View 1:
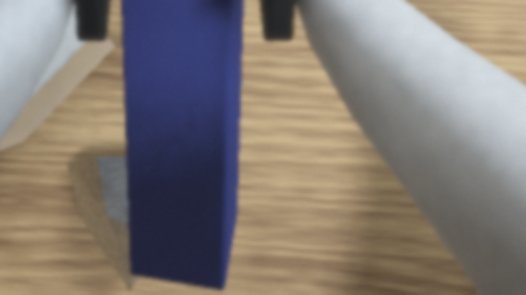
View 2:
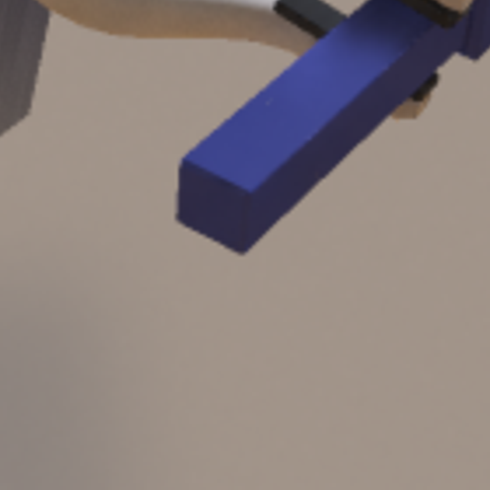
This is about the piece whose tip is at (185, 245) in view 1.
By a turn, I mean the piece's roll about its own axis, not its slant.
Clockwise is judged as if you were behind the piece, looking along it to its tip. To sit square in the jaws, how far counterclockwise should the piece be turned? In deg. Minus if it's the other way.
11
